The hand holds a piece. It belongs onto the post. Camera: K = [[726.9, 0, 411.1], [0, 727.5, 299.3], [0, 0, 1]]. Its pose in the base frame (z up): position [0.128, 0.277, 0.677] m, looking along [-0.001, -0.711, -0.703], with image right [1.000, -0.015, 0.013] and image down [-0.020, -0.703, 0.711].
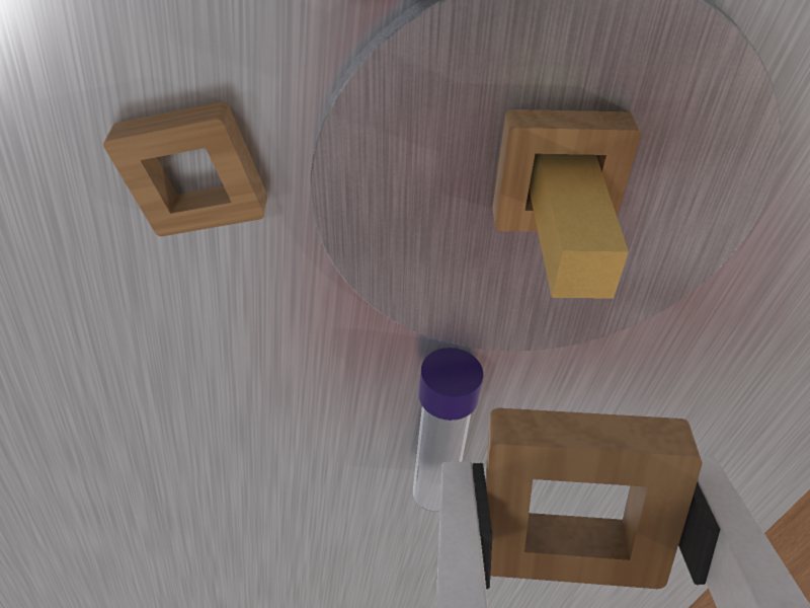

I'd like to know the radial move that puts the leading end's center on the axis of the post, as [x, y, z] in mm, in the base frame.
[10.4, 0.9, 0.0]
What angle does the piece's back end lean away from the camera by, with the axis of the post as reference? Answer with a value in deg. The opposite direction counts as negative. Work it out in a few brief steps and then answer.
If it were straight, the piece would be seen about 60° from end-on
It's seen about 47° from end-on
Its back end leans 60 - 47 = 13° closer to the camera, so its leading end points farther from the camera
So: -13
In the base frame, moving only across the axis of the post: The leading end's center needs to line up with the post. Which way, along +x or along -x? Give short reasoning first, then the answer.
Move right ≈ 10.2 mm, along [0.96, 0.29, 0.00]
Move farther from the camera ≈ 2.2 mm, along [0.29, -0.96, 0.00]
x: 10.2 × 0.96 + 2.2 × 0.29 = 10.4 mm
So: +x
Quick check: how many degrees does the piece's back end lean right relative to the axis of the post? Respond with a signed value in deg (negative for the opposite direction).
-2
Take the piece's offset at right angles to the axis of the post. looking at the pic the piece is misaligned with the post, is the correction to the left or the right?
to the right
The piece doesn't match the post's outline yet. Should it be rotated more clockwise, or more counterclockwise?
It should be rotated more clockwise.
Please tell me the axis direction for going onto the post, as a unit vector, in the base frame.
[0.00, 0.00, -1.00]
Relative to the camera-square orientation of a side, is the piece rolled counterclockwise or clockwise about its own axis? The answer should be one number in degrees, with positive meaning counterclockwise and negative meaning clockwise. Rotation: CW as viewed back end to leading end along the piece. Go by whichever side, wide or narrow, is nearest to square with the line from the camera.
-12
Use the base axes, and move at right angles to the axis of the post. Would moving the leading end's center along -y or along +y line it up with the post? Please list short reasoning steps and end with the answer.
Move right ≈ 10.2 mm, along [0.96, 0.29, 0.00]
Move farther from the camera ≈ 2.2 mm, along [0.29, -0.96, 0.00]
y: 10.2 × 0.29 + 2.2 × -0.96 = 0.8 mm
So: +y
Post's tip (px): (588, 275)
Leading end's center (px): (578, 481)
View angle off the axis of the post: 45°
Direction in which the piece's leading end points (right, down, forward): [0.10, -0.54, 0.83]
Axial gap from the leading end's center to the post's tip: 47.5 mm
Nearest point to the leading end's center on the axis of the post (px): (643, 477)
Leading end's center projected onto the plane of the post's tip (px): (538, 279)
